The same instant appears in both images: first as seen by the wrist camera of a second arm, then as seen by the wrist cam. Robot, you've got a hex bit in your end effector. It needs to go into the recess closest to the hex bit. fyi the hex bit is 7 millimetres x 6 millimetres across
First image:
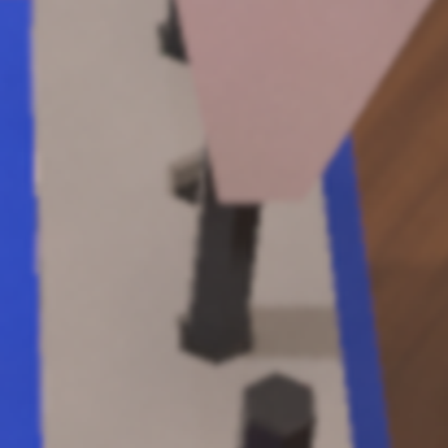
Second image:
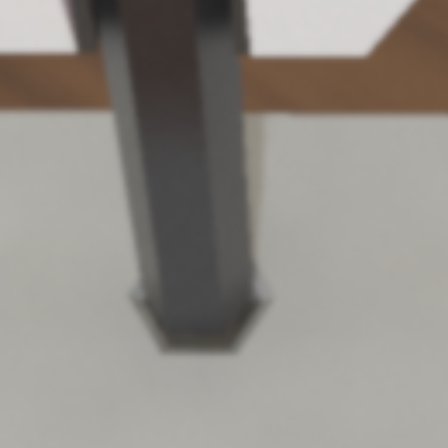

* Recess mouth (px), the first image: (215, 333)
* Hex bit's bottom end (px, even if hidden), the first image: (215, 330)
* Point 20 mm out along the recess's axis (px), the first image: (227, 209)
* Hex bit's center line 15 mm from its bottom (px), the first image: (226, 238)
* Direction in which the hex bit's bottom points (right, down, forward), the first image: [-0.07, 0.67, 0.74]
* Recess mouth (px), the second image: (201, 295)
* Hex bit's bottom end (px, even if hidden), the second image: (198, 293)
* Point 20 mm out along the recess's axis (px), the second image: (183, 136)
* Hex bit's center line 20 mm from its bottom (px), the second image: (180, 131)
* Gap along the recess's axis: 0.2 mm
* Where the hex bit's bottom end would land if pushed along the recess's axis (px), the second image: (198, 294)
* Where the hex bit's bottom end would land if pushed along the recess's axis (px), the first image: (215, 331)
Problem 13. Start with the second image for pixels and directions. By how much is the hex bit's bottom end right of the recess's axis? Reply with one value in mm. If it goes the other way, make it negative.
-0.2
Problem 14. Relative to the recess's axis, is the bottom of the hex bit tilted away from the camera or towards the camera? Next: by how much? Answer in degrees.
0°
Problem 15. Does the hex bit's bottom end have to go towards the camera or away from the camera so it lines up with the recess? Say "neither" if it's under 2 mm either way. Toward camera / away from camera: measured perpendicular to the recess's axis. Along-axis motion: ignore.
neither
